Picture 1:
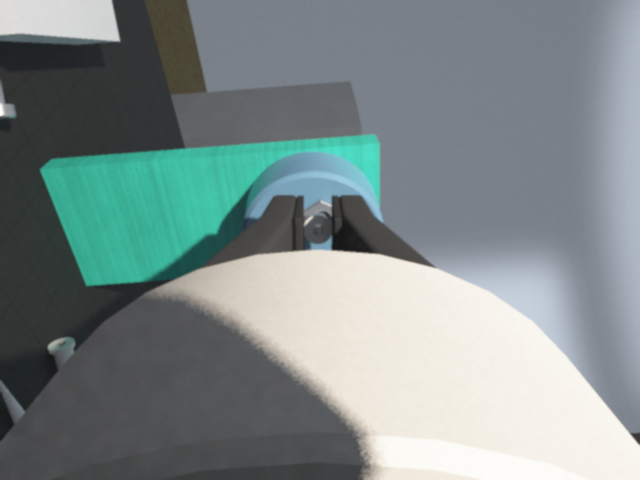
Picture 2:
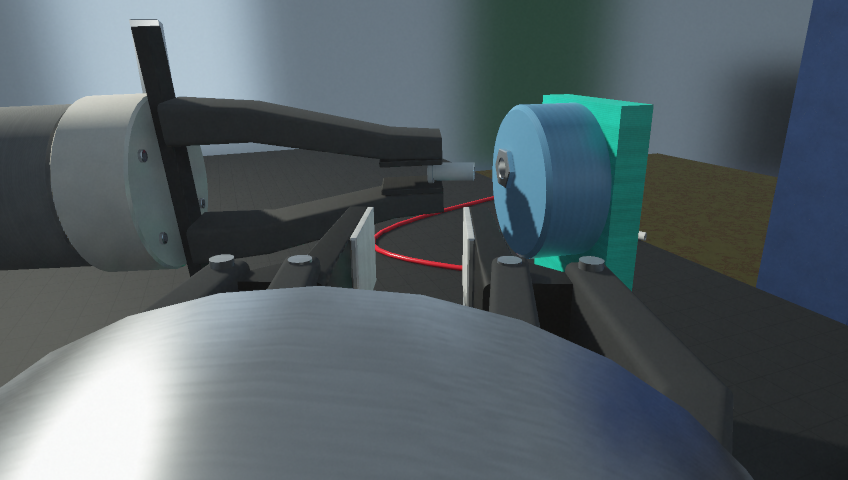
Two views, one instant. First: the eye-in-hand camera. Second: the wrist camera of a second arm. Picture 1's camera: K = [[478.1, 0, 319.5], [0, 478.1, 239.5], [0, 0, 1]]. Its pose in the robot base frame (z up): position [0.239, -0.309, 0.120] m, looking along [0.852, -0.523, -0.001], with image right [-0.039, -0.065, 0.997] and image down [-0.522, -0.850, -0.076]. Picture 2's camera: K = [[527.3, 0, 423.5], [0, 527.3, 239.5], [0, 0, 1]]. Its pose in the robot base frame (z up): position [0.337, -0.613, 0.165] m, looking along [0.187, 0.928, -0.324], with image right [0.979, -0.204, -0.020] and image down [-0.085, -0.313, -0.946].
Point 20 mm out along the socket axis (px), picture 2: (455, 171)
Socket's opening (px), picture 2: (501, 168)
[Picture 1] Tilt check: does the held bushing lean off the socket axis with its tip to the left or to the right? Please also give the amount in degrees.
0°
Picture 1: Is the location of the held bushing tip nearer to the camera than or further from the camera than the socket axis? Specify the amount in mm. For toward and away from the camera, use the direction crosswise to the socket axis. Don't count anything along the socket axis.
Nearer, 5.1 mm
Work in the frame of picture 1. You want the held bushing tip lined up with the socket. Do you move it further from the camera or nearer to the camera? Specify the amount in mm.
Further, 5.1 mm
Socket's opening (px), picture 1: (322, 219)
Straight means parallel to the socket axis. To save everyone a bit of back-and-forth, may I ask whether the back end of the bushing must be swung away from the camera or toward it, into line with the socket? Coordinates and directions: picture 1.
Away
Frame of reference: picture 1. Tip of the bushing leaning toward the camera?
No
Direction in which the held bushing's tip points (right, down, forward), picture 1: [0.00, -0.18, 0.98]
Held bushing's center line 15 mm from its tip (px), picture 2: (439, 171)
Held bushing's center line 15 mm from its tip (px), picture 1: (317, 227)
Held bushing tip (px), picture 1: (317, 221)
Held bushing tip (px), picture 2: (474, 171)
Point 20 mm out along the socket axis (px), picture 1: (324, 245)
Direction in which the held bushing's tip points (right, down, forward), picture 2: [0.99, 0.03, -0.16]
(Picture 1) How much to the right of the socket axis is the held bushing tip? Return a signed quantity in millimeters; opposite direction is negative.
-1.7
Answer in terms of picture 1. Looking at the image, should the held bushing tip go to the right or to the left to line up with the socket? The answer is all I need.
Right
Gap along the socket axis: 10.5 mm
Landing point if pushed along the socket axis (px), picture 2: (497, 170)
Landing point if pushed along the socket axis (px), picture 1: (316, 209)
